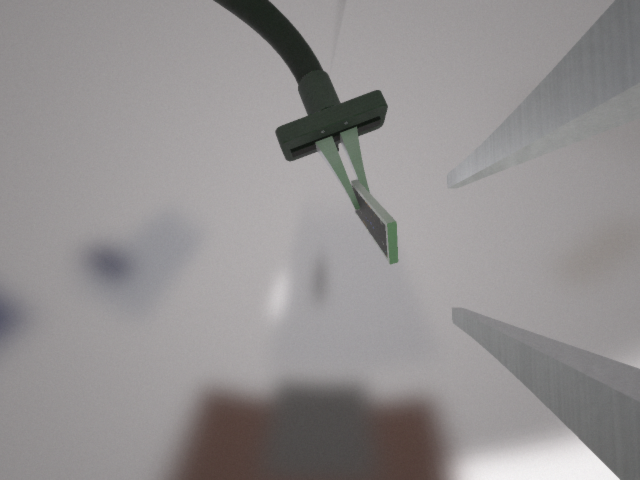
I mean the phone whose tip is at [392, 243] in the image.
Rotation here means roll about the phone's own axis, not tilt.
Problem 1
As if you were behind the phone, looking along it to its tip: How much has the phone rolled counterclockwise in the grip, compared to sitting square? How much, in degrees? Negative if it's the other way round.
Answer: 6.7
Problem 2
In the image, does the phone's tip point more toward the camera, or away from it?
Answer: Toward
